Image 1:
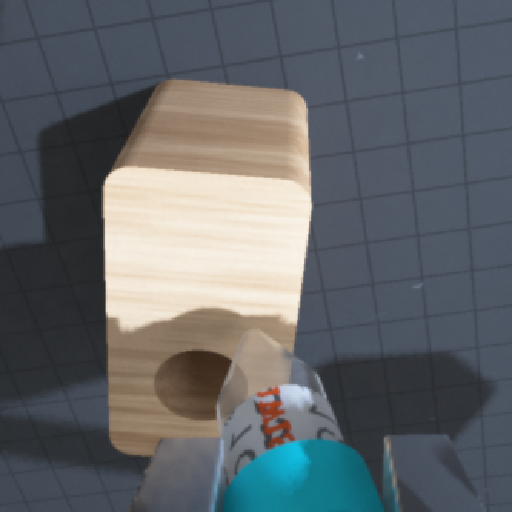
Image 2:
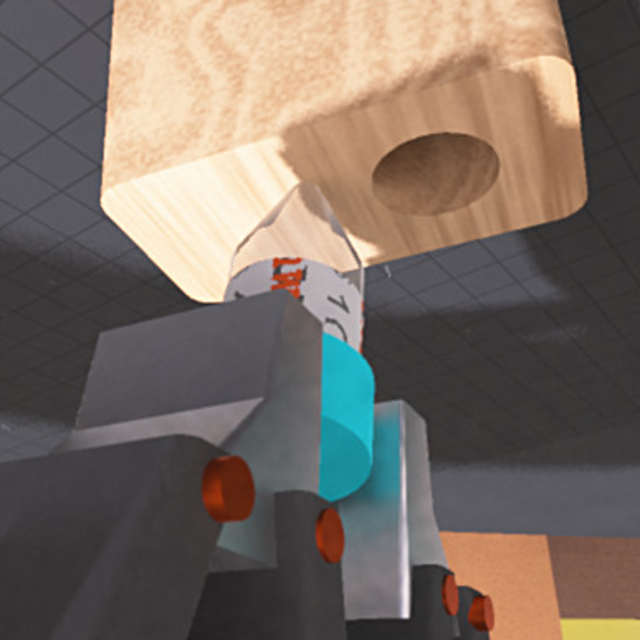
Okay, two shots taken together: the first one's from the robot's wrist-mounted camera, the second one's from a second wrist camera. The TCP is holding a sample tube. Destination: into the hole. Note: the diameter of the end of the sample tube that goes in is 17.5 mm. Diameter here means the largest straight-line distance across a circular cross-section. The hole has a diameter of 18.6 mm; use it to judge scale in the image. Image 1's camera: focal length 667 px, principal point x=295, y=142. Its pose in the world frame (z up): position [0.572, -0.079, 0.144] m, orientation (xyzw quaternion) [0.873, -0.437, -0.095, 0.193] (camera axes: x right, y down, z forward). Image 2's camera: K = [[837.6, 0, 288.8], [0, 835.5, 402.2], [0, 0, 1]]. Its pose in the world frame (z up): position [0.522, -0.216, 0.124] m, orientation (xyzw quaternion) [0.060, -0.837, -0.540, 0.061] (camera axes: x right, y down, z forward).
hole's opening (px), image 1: x=201, y=386
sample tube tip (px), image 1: x=252, y=338
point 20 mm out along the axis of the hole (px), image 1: x=186, y=474
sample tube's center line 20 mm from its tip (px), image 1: x=276, y=422
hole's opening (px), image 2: x=434, y=177
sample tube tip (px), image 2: x=306, y=193
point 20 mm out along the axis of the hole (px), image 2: x=450, y=295
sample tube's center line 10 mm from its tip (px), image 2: x=300, y=243
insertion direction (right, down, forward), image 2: [-0.04, -0.91, 0.41]
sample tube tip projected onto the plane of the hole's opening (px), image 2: x=304, y=169
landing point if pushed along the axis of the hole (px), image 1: x=253, y=322

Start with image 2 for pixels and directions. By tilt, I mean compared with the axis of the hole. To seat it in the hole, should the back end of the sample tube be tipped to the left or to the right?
right

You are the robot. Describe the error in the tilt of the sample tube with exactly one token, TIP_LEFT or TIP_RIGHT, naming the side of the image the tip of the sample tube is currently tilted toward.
TIP_RIGHT

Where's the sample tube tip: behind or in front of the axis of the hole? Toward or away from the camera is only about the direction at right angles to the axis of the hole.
in front

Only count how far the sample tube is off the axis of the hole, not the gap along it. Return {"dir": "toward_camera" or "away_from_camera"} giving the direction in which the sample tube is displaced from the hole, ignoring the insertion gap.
{"dir": "toward_camera"}

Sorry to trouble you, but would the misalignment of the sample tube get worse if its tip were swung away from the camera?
Yes
